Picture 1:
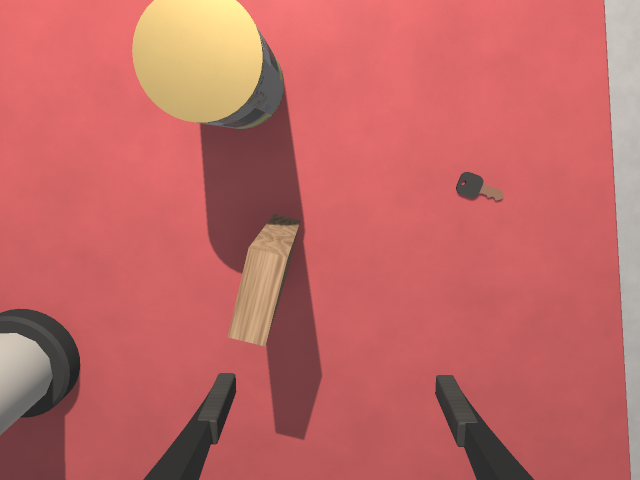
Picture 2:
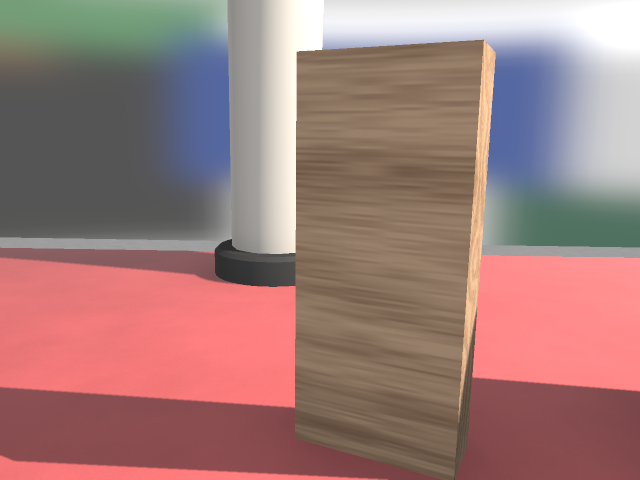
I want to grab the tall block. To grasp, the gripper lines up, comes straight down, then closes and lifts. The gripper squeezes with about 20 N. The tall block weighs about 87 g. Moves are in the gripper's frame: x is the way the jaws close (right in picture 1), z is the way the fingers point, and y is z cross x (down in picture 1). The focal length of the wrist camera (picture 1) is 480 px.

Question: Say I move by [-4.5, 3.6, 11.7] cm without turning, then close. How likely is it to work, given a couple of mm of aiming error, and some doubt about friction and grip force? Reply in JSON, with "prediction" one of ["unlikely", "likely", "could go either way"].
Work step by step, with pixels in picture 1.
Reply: Open fingertips: [201, 343] and [318, 344]
Their height above the table: 9.8 cm
Way in: clear.
Between the pads: nothing. They close 0.8 cm to the side of it.
Answer: {"prediction": "unlikely"}

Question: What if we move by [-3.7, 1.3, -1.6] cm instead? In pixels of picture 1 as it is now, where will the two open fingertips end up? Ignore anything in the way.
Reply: [120, 438] and [333, 440]

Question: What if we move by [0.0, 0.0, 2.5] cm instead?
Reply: [247, 354] and [422, 355]

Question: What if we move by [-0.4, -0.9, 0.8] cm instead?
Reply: [229, 350] and [422, 352]

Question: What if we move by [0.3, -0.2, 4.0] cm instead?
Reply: [259, 334] and [422, 335]
